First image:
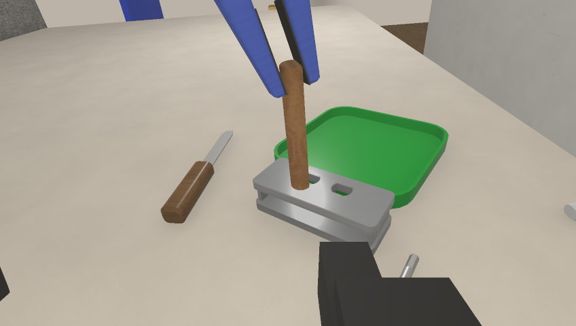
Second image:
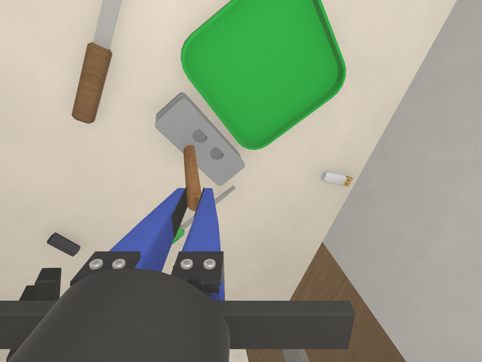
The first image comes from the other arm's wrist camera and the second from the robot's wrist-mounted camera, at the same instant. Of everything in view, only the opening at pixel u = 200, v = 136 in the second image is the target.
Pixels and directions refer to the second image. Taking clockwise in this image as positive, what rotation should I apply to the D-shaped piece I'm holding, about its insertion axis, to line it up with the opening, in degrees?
-38°
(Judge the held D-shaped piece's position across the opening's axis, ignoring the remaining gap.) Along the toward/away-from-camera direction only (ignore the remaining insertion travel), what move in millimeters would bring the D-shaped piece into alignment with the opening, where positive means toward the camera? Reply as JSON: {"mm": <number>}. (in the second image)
{"mm": 9.5}
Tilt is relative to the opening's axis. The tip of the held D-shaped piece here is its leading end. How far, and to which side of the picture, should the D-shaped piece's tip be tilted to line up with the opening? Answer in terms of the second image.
2° to the left
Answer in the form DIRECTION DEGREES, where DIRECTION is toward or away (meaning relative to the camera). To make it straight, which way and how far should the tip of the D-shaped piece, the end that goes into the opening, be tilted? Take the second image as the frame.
away 2
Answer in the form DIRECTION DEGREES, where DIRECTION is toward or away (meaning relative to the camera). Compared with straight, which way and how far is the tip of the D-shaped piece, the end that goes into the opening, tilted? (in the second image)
toward 2
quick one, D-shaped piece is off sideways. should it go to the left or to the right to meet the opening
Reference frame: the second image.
to the right
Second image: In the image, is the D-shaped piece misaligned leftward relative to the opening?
Yes
